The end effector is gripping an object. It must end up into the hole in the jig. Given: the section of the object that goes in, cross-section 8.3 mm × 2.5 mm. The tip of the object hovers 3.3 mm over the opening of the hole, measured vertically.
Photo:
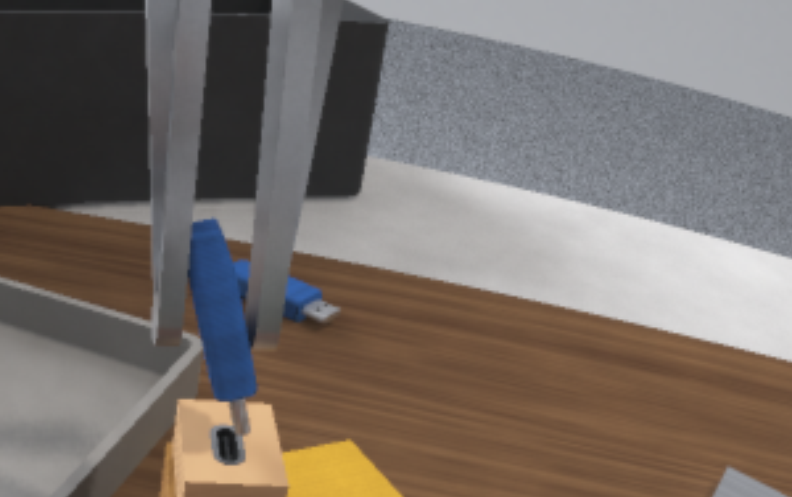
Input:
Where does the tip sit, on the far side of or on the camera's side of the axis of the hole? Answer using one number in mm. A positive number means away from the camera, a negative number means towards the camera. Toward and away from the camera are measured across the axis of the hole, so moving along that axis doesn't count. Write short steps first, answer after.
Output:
Tip at x=241, y=424, hole at x=227, y=444
Gap along the axis ≈ 3.3 mm
Pushed straight in, it lands at x=238, y=441
Its miss has a component of 4.4 px away from the camera
Scale that way ≈ 3.55 px/mm
Offset = 4.4 / 3.55 = 1.2 mm
Final answer: +1.2
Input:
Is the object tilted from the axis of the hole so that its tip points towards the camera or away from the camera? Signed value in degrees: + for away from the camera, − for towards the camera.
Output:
-6
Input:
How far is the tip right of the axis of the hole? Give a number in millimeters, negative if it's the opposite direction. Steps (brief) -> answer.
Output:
Tip at x=241, y=424, hole at x=227, y=444
Gap along the axis ≈ 3.3 mm
Pushed straight in, it lands at x=238, y=441
Its miss has a component of 10.1 px right
Scale that way ≈ 6.23 px/mm
Offset = 10.1 / 6.23 = 1.6 mm
Final answer: +1.6
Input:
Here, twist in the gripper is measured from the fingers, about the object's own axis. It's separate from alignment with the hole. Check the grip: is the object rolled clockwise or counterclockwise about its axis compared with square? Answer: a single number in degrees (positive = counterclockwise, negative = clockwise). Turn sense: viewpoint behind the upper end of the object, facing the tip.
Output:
-1
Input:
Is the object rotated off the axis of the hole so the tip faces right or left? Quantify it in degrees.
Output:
18° right
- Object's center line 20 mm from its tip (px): x=218, y=308
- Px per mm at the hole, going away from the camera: 3.6
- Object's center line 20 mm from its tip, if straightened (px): x=258, y=314
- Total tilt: 19°
